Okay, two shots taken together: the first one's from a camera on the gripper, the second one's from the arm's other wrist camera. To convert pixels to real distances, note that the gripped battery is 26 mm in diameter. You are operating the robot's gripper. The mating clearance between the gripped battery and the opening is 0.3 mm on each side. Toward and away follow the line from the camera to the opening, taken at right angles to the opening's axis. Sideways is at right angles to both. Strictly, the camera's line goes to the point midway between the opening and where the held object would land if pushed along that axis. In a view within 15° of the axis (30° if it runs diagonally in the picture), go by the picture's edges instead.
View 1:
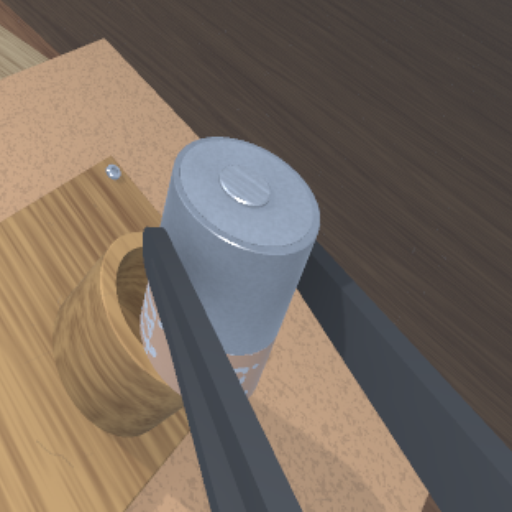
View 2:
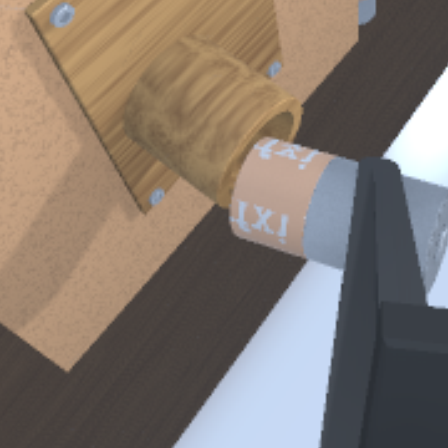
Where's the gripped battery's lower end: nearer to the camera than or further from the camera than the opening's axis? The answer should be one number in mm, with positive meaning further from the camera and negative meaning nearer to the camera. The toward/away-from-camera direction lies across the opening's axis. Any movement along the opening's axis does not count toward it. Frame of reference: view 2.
-6.0

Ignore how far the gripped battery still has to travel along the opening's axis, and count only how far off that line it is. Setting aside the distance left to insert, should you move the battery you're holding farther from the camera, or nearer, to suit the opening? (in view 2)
Farther

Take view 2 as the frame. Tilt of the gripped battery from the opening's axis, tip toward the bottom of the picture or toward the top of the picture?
down

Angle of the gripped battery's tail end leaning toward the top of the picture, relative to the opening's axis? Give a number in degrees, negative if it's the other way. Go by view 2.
+18

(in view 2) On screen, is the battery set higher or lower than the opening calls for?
lower

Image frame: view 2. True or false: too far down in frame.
True
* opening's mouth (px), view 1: (166, 302)
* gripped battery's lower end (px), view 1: (197, 341)
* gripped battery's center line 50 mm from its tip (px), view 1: (243, 188)
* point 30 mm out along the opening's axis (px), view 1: (229, 243)
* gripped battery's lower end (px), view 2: (253, 186)
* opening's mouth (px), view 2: (262, 153)
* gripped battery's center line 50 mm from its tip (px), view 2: (440, 242)
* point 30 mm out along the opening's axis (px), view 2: (351, 218)
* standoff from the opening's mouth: 5.5 mm
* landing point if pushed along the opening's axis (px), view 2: (237, 174)
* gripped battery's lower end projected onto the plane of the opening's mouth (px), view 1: (186, 350)

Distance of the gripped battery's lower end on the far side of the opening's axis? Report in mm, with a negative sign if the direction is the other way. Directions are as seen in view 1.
-3.3

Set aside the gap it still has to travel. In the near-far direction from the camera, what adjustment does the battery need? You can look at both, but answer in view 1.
Move it farther from the camera.
